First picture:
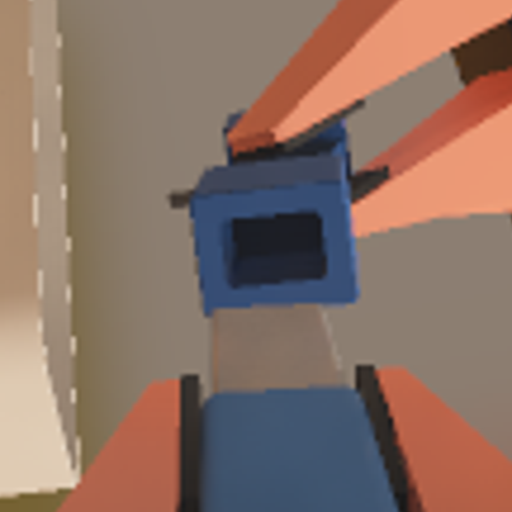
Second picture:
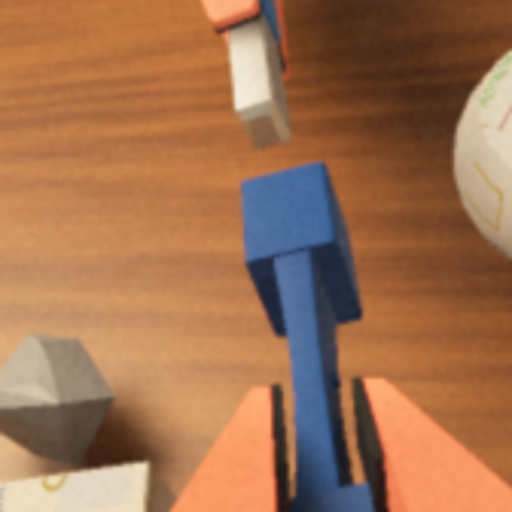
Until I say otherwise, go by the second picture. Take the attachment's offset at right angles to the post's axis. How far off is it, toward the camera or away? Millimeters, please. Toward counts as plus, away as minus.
+3.1 mm
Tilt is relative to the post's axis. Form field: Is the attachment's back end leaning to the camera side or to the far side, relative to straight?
The back end leans 4.7° to the camera side.
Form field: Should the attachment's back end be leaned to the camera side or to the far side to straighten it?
The back end should be leaned 4.7° to the far side.
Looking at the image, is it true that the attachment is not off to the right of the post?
No
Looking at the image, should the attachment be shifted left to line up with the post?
Yes
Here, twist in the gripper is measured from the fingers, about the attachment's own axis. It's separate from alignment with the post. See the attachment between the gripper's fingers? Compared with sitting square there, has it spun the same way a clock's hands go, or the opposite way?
It has spun the opposite way to a clock's hands, by 12.0°.
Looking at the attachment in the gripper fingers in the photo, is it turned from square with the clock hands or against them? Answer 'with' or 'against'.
against
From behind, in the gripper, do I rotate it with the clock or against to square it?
with
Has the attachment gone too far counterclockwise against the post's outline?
No
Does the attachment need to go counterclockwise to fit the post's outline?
Yes
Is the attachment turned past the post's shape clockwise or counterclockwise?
clockwise
